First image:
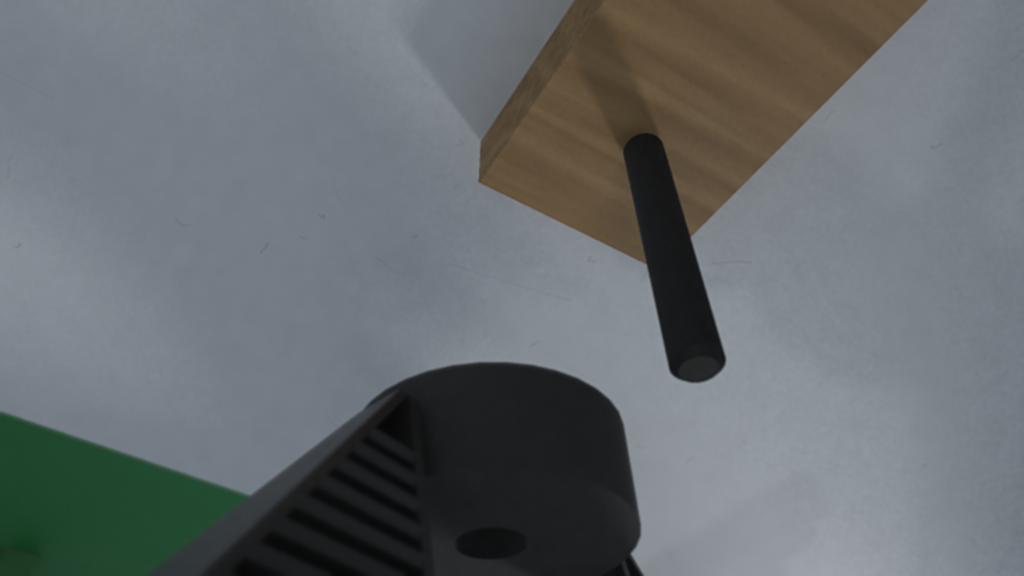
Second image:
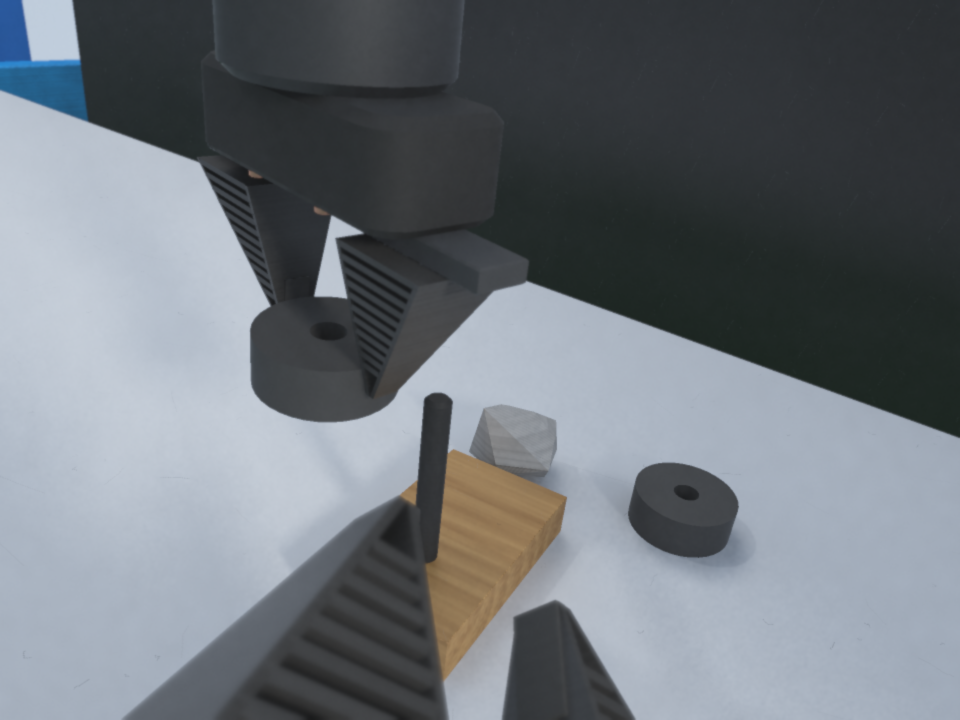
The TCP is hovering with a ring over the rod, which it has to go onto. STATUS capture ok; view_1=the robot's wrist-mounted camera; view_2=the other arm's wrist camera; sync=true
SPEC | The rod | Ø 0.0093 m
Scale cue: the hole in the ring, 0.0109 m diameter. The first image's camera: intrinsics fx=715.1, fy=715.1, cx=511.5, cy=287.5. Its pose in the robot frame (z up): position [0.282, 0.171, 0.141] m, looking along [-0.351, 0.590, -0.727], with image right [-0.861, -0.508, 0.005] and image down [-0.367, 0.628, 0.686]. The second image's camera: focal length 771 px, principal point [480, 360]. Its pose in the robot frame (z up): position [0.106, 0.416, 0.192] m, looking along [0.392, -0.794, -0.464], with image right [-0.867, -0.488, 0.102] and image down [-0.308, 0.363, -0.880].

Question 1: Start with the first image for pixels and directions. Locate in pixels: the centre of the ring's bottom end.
[489, 443]
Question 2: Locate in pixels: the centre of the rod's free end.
[698, 370]
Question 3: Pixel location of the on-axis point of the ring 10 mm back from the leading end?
[490, 500]
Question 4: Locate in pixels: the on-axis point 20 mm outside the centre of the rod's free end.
[726, 478]
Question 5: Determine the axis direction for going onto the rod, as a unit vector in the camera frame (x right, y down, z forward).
[0.00, -0.69, 0.73]
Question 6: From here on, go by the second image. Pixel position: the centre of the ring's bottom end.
[326, 379]
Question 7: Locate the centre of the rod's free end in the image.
[438, 397]
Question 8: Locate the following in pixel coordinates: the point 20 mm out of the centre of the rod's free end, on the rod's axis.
[443, 341]
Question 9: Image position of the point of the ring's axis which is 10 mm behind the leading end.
[327, 351]
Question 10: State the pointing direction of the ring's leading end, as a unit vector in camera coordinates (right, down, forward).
[-0.14, 0.85, 0.51]
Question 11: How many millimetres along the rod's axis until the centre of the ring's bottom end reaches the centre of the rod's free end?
8.1 mm
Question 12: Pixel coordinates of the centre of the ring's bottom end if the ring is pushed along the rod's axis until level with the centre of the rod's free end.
[326, 403]
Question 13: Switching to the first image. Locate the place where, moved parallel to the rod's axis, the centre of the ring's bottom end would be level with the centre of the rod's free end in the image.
[490, 403]
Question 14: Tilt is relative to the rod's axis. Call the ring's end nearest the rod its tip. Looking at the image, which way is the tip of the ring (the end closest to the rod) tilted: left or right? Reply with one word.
left
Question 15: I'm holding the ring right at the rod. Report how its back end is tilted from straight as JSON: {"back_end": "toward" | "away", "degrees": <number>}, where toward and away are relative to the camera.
{"back_end": "away", "degrees": 3}
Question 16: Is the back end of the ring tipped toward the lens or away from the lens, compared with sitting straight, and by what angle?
Away from the lens, 3°
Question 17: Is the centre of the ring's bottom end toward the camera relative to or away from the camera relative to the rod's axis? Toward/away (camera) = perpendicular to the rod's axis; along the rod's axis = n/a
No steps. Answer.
away
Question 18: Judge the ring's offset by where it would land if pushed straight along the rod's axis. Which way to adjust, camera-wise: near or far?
Near.
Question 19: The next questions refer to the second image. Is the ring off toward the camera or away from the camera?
toward the camera
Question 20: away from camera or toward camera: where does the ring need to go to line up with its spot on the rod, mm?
away from camera, 6.3 mm
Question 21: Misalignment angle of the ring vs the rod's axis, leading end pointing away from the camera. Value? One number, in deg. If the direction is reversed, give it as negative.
3
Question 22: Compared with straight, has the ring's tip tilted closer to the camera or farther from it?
Farther from the camera.
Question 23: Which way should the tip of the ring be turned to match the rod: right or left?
Right
